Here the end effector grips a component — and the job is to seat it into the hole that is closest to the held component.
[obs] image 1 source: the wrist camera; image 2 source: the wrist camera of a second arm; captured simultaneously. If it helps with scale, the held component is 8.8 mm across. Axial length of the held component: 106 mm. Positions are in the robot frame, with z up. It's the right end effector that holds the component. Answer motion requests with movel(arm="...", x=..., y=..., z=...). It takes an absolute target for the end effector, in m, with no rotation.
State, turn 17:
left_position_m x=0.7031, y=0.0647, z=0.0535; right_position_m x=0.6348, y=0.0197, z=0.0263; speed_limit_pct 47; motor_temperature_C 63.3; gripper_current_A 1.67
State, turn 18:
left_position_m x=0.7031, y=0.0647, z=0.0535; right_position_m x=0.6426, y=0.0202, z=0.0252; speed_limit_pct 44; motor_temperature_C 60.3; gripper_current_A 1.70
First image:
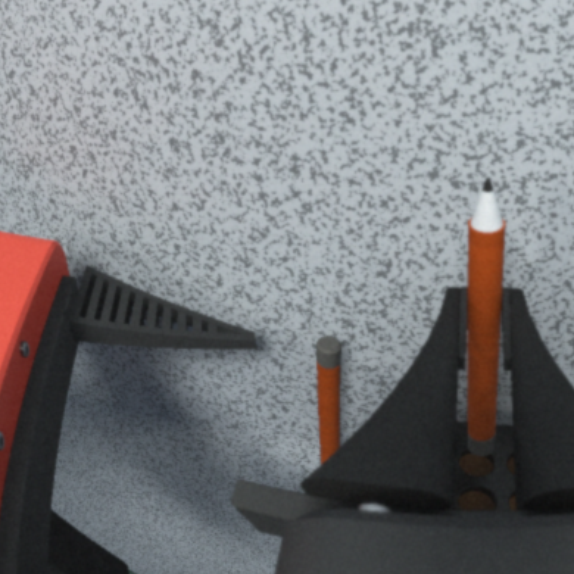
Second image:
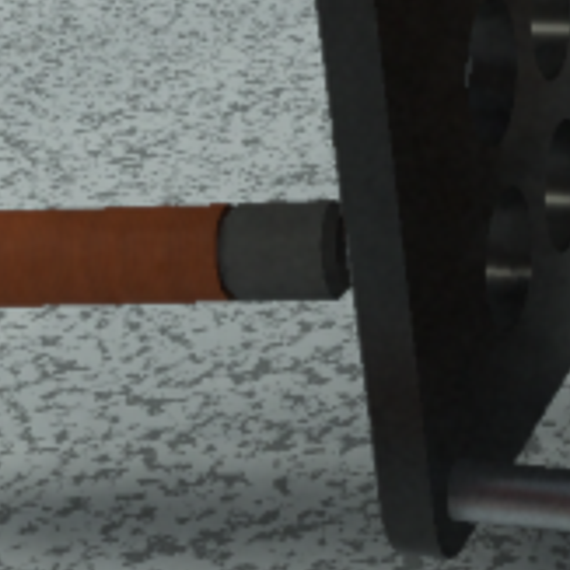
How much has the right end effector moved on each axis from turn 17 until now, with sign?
x=0.0078, y=0.0005, z=-0.0011
